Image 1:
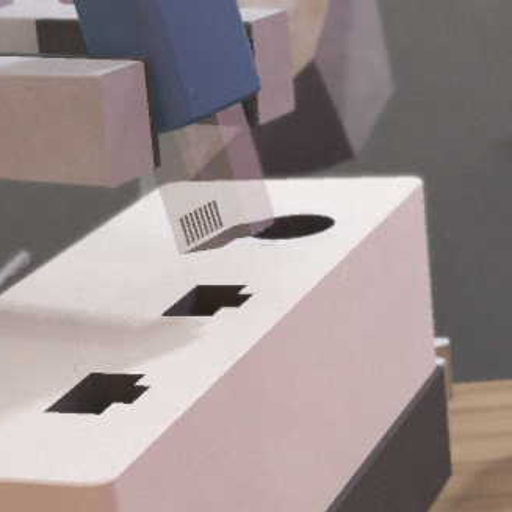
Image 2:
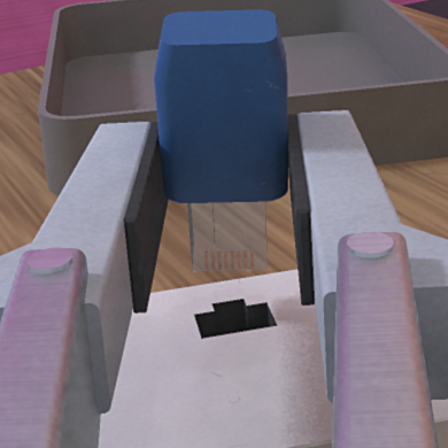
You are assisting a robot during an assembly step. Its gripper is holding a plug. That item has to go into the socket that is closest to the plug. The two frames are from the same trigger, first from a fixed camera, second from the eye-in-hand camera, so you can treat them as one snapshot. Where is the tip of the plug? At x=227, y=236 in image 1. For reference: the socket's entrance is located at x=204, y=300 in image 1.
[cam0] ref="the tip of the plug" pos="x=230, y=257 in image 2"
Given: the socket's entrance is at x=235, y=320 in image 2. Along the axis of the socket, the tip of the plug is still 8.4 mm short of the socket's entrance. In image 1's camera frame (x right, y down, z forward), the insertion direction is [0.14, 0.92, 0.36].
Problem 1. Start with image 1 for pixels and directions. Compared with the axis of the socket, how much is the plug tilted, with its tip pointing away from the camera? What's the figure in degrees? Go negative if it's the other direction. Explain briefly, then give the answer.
If it were straight, the plug would be seen about 74° from end-on
It's seen about 80° from end-on
Its top leans 80 - 74 = 6° further from the camera, so its tip points nearer to the camera
Final answer: -6
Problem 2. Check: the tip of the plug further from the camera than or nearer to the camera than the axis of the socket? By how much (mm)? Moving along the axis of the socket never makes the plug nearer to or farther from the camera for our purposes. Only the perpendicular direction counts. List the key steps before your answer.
Image 1: tip at x=227, y=236, socket at x=204, y=300
Image 2: tip at x=230, y=257, socket at x=235, y=320
Let g be the gap along the axis, d the offset away from image 1's camera, and s the offset to the right in image 1
s ≈ 3.8 mm
In image 1 it looks 7.3 mm out along the axis: 0.95 g + 0.3 d = 7.3
In image 2 it looks -0.1 mm across the axis (right is positive): -0.83 d - 0.56 s = -0.1
Solving: g = 8.5 mm, d = -2.4 mm
Final answer: 2.4 mm nearer
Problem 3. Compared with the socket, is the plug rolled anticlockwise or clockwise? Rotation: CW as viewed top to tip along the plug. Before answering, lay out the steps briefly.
Across its tip, its midline runs from x=199, y=241 to x=256, y=231
Matched to the socket, that would run from x=196, y=243 to x=260, y=228
So it's rolled about 13° clockwise
Final answer: Clockwise
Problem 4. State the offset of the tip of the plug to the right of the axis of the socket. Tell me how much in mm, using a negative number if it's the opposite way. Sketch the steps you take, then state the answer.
Tip at x=227, y=236, socket at x=204, y=300
Gap along the axis ≈ 8.4 mm
Pushed straight in, it lands at x=235, y=302
Its miss has a component of 31.0 px to the right
Scale that way ≈ 8.14 px/mm
Offset = 31.0 / 8.14 = 3.8 mm
Final answer: +3.8
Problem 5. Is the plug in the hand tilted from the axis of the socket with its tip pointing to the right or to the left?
Right
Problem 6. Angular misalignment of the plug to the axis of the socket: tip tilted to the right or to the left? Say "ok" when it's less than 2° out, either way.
Right
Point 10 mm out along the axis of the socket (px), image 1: x=194, y=222
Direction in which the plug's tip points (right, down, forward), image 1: [0.31, 0.92, 0.25]
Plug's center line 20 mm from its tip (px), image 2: x=225, y=152
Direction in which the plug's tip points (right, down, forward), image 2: [0.04, 0.87, 0.49]
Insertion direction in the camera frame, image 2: [0.06, 0.95, 0.31]
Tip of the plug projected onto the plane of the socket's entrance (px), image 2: x=233, y=304
